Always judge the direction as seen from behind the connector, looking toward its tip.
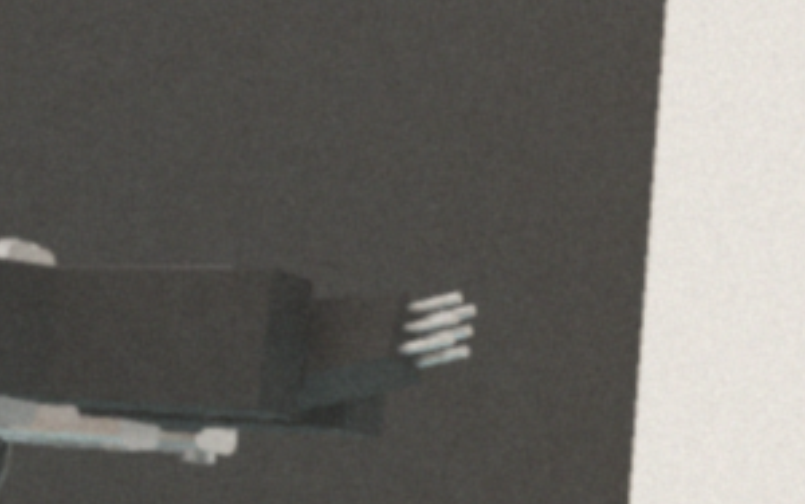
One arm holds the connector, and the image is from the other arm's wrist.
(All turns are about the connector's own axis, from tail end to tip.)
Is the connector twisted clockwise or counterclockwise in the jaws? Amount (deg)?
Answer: 21° counterclockwise
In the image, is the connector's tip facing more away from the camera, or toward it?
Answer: Toward
